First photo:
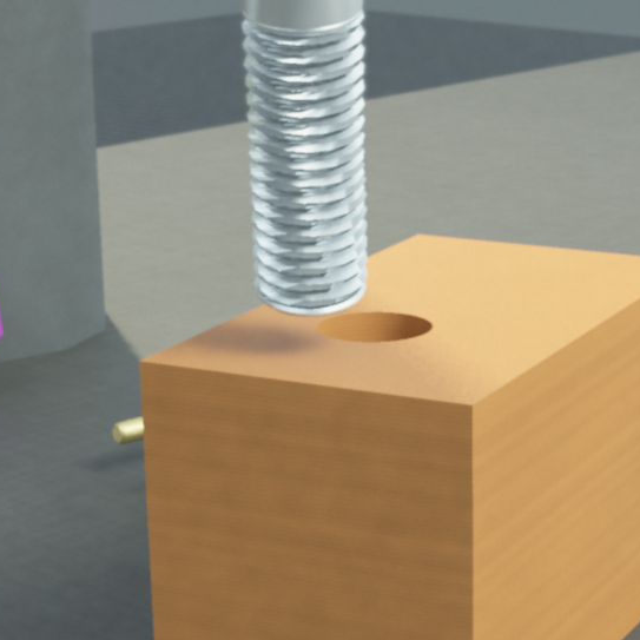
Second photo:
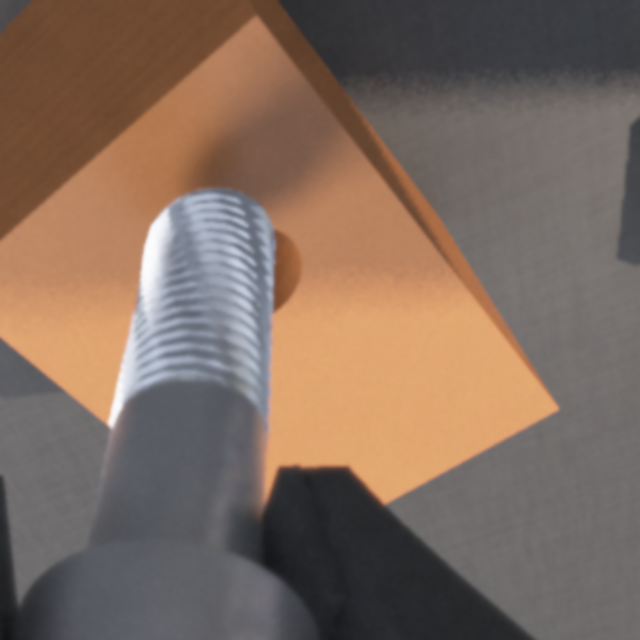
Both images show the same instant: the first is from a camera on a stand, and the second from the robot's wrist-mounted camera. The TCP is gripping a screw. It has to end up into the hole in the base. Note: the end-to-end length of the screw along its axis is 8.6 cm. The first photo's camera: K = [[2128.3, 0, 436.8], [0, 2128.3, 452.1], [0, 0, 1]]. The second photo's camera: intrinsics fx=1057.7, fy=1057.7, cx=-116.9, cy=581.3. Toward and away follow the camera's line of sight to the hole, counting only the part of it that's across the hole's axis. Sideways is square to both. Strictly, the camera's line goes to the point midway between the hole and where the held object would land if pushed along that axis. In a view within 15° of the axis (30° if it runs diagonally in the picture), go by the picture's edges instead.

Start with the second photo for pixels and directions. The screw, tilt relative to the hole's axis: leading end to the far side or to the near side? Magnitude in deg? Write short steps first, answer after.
Leading end at (210, 243)
50 mm back along its center line: (181, 488)
If it were straight, that would be at (313, 527)
The difference has a component of 65.5 px to the near side
At about 6.69 px/mm, that's 65.5 / 6.69 = 9.8 mm
Its rear end leans asin(9.8 / 50) = 11° that way, so its leading end points to the far side
So: Far side, 11 deg

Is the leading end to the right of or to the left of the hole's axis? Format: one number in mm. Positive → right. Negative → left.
-1.7

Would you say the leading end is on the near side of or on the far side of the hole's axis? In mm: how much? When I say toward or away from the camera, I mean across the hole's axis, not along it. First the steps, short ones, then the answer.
The second photo: leading end at (210, 243), hole at (239, 280)
The first photo: leading end at (311, 290), hole at (374, 326)
Let g be the gap along the axis, d the offset away from the second photo's camera, and s the offset to the right in the second photo
s ≈ -1.7 mm
In the second photo it looks -5.9 mm out along the axis: 0.62 g + 0.78 d + 0.01 s = -5.9
In the first photo it looks 5.2 mm out along the axis: 0.97 g + 0.18 d + 0.18 s = 5.2
Solving: g = 8.3 mm, d = -14.1 mm
So: Near side, 14.1 mm
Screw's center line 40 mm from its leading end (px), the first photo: (302, 24)
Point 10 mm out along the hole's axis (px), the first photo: (373, 260)
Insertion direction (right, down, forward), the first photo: [0.01, 0.95, 0.31]
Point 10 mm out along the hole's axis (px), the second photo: (255, 323)
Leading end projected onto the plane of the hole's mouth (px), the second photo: (198, 207)
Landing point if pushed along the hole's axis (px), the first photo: (312, 348)
